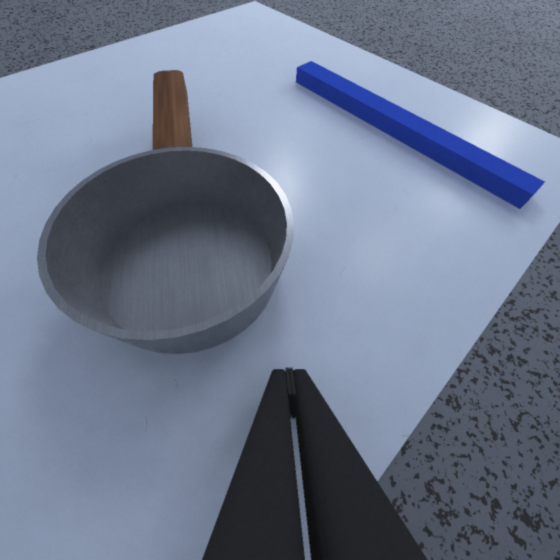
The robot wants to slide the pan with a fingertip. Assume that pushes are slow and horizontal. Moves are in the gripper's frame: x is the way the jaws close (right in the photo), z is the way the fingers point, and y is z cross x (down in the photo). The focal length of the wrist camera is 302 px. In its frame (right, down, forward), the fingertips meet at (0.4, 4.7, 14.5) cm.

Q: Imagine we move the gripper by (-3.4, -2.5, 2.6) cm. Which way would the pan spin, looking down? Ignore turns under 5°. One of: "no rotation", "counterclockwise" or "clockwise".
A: no rotation
